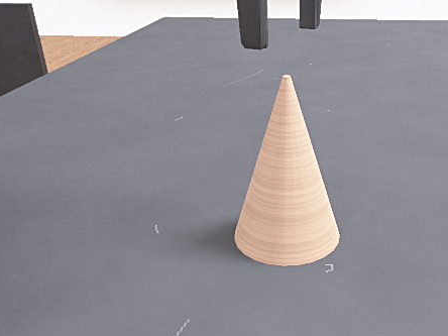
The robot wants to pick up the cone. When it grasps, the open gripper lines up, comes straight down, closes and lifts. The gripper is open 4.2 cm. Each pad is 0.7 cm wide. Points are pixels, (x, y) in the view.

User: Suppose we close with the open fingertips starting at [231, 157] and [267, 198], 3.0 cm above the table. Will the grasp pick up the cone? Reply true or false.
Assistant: false
